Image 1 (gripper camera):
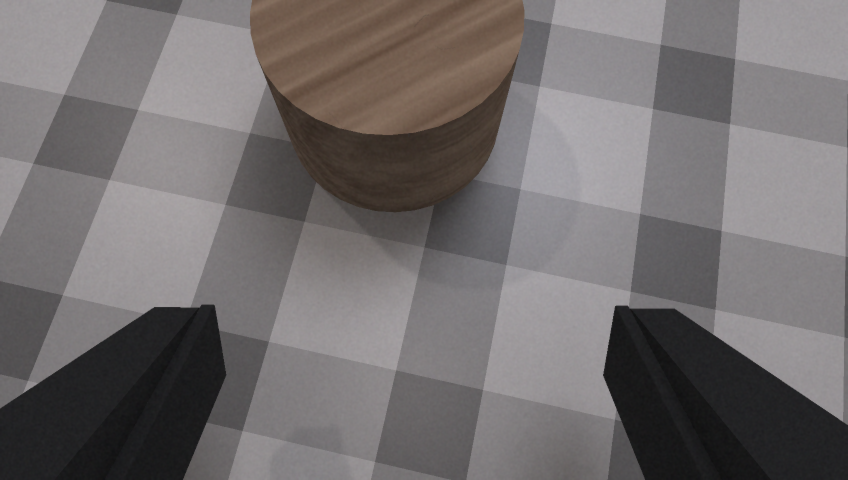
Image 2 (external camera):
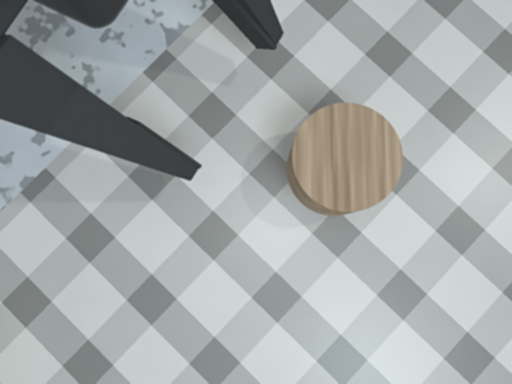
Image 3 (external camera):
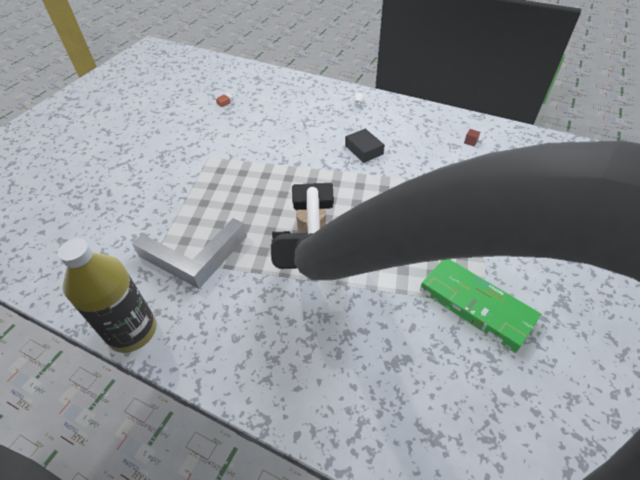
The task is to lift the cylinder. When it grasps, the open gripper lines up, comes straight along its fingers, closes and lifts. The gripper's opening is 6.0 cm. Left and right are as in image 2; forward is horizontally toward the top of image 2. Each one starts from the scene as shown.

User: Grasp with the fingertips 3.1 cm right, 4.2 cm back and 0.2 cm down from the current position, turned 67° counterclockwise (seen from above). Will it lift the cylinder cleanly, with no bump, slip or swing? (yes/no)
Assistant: no

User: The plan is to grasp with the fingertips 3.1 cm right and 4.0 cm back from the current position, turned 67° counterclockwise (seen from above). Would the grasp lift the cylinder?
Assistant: No

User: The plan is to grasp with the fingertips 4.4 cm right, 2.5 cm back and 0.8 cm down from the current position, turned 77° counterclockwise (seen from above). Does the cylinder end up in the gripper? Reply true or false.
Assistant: true

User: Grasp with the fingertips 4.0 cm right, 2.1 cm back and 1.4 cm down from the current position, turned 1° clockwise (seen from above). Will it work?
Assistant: Yes.

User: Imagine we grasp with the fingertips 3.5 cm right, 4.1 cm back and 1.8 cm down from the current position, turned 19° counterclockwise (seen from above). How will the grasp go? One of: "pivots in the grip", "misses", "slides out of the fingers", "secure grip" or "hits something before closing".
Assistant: hits something before closing

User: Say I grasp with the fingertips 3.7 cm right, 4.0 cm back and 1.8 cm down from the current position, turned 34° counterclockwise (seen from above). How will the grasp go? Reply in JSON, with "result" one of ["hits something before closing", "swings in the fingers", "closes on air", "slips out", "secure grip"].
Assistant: {"result": "hits something before closing"}

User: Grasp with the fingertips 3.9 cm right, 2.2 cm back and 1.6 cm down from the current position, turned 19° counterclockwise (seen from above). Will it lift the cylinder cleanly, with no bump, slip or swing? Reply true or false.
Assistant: true

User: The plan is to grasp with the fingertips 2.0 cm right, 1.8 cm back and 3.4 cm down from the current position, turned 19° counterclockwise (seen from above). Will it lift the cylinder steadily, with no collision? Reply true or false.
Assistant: false

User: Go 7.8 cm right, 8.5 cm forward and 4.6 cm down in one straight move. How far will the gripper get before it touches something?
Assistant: About 6.6 cm

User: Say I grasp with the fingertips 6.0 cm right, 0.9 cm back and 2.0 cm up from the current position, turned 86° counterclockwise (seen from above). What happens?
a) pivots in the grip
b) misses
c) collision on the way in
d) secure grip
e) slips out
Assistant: b

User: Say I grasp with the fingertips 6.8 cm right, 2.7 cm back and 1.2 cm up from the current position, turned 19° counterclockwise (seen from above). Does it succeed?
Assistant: No.

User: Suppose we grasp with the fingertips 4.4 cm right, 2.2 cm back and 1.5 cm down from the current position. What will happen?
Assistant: It's held firmly, and lifts cleanly.

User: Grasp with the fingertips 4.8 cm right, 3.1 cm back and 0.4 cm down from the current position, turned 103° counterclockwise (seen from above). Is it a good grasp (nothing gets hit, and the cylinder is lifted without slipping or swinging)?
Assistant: Yes.
